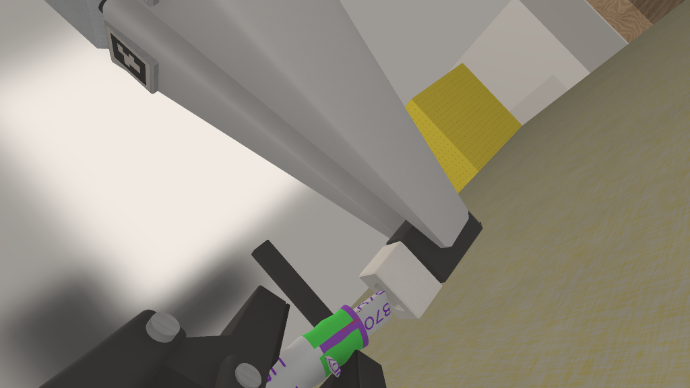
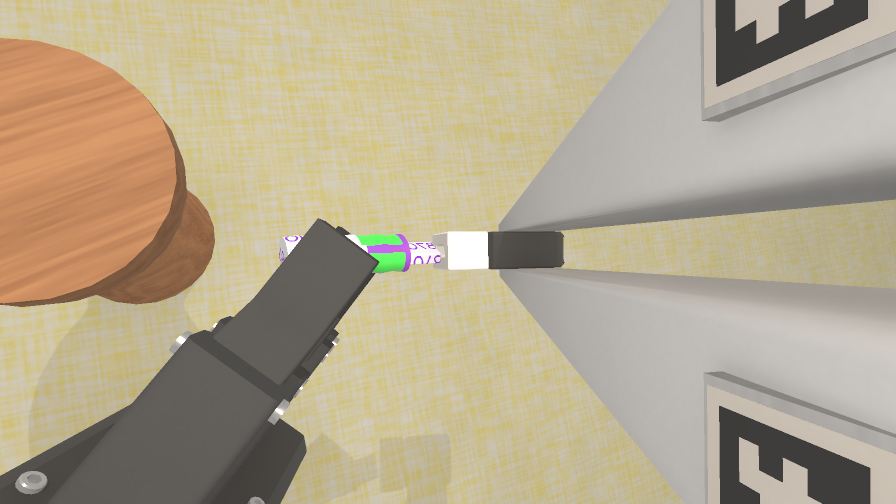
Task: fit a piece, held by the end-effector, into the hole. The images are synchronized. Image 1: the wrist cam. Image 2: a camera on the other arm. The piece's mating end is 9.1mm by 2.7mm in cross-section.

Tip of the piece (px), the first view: [385, 302]
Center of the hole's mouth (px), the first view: [387, 297]
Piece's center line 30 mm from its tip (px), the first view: [289, 375]
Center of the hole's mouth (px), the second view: [439, 251]
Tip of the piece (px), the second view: [434, 251]
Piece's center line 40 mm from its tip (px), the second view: [289, 256]
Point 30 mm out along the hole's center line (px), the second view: [332, 253]
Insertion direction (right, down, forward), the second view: [0.96, -0.02, 0.27]
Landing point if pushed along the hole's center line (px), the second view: [439, 251]
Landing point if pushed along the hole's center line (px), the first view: [388, 298]
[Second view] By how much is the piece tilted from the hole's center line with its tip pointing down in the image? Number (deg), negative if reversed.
-1
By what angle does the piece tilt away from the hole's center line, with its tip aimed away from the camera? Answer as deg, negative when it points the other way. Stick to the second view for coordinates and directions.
+15
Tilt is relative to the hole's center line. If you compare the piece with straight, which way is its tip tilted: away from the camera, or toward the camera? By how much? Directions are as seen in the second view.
Away from the camera, 15 degrees
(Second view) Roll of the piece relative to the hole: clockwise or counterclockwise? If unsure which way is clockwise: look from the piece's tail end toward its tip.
Clockwise
